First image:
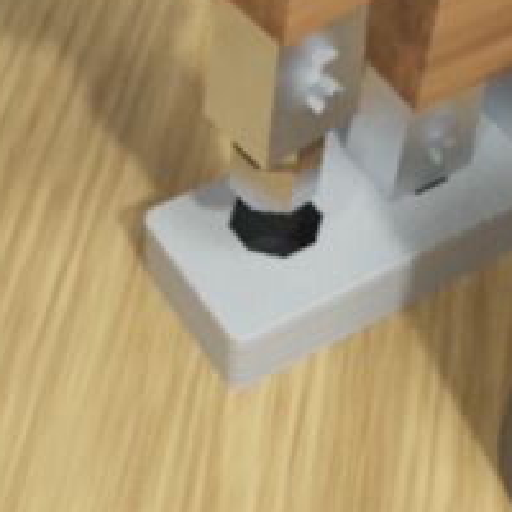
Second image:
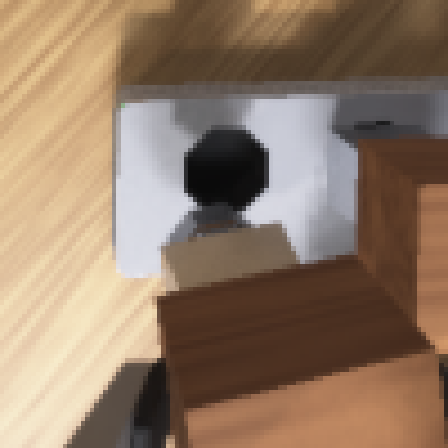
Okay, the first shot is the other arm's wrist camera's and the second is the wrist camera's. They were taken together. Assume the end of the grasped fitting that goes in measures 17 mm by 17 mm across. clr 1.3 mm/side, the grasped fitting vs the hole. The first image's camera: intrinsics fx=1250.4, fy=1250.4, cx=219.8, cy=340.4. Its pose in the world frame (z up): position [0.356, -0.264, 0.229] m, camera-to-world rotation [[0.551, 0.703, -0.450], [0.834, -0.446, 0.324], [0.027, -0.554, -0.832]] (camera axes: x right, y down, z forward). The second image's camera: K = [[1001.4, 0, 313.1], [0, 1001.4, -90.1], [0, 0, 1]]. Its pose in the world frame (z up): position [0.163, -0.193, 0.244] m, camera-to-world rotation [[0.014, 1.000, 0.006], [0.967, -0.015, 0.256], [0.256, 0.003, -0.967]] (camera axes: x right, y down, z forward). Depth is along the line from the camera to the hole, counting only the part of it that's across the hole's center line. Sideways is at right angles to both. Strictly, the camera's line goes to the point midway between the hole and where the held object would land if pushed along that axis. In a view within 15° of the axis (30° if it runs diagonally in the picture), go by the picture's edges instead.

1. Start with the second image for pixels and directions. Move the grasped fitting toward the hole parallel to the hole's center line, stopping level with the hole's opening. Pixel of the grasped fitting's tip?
(192, 208)
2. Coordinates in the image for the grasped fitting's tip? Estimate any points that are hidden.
(210, 246)
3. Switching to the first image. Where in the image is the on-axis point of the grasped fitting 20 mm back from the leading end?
(282, 106)
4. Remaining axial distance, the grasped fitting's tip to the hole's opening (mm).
25.9 mm
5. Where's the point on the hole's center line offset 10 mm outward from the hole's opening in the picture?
(278, 190)
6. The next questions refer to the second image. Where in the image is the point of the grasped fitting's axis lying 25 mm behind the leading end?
(232, 293)
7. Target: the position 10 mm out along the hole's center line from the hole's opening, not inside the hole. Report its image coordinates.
(234, 182)
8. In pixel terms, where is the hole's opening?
(226, 170)
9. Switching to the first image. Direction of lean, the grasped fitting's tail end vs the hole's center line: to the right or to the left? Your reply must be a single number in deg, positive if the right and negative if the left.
0.3
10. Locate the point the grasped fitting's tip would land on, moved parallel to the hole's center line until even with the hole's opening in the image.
(266, 260)
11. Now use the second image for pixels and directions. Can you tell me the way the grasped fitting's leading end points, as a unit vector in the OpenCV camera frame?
[-0.26, -0.01, 0.97]
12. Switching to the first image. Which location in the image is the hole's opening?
(275, 220)
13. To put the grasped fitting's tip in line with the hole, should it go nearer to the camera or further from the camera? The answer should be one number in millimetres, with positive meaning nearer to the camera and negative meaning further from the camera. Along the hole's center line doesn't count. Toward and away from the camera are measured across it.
-11.1
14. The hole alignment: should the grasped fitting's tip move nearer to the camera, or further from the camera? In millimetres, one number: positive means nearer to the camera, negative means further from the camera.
-11.1
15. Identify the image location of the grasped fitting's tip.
(274, 179)
